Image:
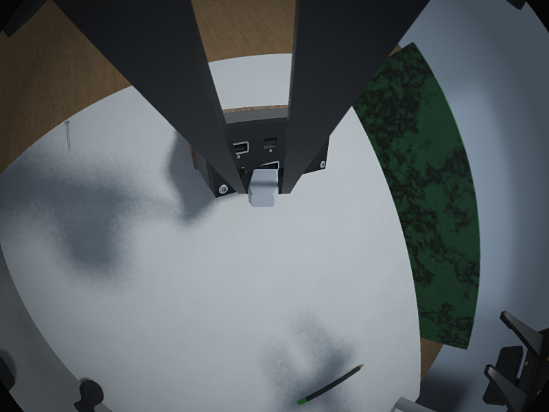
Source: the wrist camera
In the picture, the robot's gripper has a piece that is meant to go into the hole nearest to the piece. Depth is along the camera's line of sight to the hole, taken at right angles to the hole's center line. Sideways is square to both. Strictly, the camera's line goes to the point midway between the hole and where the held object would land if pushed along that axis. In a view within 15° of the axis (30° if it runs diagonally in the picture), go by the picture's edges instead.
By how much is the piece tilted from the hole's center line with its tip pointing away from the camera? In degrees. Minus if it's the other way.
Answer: 28
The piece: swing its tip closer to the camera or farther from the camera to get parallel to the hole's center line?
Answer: Closer
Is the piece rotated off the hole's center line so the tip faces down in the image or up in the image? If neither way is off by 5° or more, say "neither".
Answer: Up
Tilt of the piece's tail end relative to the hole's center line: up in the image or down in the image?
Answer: Down
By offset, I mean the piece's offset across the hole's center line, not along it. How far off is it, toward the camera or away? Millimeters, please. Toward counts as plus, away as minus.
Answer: +4.2 mm
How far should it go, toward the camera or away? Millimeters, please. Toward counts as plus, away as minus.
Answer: -4.2 mm
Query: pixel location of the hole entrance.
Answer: (270, 167)
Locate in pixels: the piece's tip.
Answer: (266, 169)
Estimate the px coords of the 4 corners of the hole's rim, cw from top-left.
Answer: (262, 165), (277, 162), (277, 169), (262, 172)
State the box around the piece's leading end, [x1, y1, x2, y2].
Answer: [257, 166, 275, 172]
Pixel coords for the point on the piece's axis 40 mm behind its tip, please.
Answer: (263, 195)
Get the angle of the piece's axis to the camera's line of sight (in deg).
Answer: 19°
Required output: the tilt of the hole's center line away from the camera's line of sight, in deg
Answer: 38°
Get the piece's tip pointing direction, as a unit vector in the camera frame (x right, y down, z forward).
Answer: [0.00, -0.48, 0.88]
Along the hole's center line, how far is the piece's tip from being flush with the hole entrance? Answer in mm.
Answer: 3.3 mm
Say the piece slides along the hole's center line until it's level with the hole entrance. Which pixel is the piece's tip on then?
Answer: (263, 167)
